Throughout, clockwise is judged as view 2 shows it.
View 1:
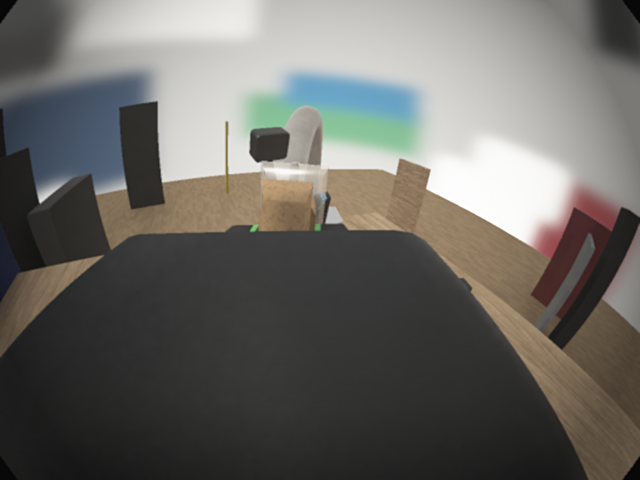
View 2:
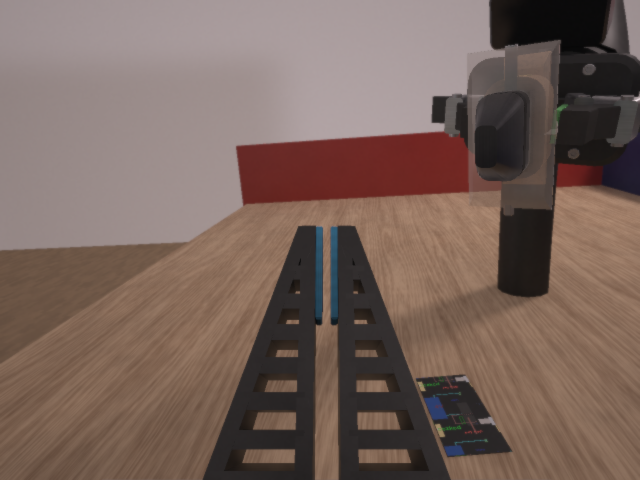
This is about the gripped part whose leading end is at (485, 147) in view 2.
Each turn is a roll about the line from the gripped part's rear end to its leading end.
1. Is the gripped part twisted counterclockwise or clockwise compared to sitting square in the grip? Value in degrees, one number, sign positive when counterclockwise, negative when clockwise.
6.0
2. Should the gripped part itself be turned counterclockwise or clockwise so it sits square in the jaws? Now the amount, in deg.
6.0° clockwise
